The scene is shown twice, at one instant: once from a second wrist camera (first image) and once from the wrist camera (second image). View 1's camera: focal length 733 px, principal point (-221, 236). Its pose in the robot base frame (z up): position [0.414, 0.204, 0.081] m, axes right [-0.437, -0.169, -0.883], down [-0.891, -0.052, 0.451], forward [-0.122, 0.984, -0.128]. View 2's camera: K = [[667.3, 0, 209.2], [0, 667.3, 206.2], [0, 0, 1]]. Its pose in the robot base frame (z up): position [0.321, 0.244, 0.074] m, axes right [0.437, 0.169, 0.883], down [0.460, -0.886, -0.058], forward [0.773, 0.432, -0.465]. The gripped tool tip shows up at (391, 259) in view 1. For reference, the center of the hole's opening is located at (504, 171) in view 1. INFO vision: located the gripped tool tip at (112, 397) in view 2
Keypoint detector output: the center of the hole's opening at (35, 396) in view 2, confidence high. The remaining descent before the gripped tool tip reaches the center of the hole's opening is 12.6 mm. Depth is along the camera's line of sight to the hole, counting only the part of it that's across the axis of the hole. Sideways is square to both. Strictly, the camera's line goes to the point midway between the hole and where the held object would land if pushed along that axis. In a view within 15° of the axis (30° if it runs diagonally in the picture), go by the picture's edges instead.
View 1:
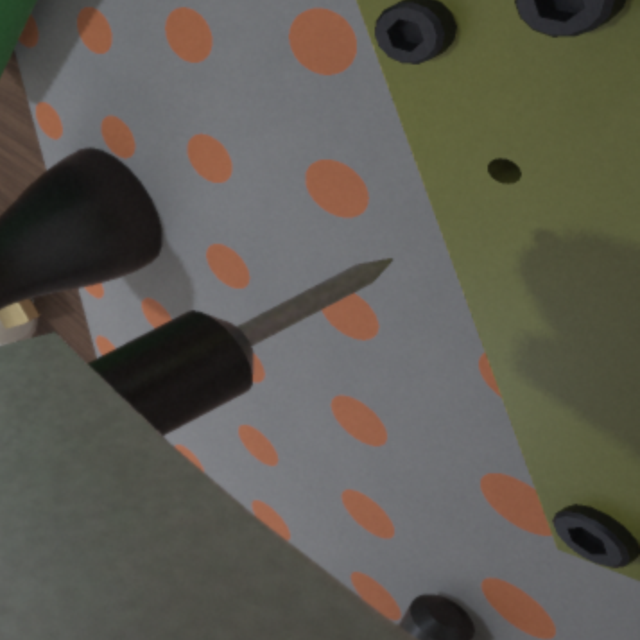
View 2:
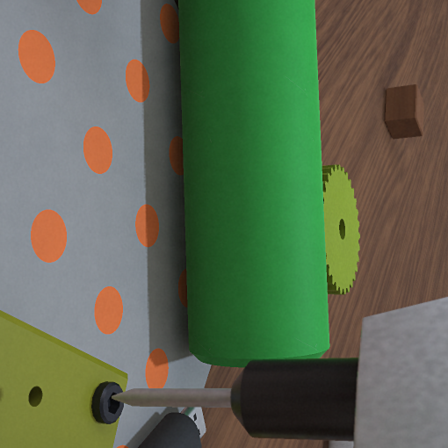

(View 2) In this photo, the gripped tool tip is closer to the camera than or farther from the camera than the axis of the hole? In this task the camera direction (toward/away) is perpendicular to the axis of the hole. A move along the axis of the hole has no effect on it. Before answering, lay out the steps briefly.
View 2: leading end at (112, 397), hole at (35, 396)
View 1: leading end at (391, 259), hole at (504, 171)
Let g be the gap along the axis, d the offset away from view 2's camera, and s the offset downward in view 2
s ≈ -0.7 mm
In view 2 it looks 8.2 mm out along the axis: 0.75 g + 0.66 d = 8.2
In view 1 it looks 1.5 mm across the axis (down is positive): -0.94 d + 0.34 s = 1.5
Solving: g = 12.6 mm, d = -1.8 mm
Answer: closer
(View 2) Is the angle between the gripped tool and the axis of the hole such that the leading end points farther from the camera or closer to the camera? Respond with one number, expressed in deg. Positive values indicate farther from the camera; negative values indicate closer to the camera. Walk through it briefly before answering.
Leading end at (112, 397)
20 mm back along its center line: (282, 398)
If it were straight, that would be at (281, 412)
The difference has a component of 1.5 px farther from the camera
At about 3.84 px/mm, that's 1.5 / 3.84 = 0.4 mm
Its rear end leans asin(0.4 / 20) = 1° that way, so its leading end points closer to the camera
Answer: -1
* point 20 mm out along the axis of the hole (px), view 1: (317, 279)
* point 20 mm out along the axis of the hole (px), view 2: (177, 410)
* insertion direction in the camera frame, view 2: [-0.88, 0.06, 0.47]
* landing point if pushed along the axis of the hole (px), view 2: (25, 389)
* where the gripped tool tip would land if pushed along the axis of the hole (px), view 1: (506, 192)
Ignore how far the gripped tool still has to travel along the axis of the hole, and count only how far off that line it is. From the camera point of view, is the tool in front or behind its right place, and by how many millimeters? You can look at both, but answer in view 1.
Behind, 1.3 mm
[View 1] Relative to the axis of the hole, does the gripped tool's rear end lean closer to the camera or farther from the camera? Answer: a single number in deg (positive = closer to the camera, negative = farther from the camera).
-3
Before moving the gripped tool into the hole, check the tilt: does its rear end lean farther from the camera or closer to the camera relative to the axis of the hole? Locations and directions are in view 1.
farther
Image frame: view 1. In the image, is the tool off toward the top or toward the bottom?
Bottom
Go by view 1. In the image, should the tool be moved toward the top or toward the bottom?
Top
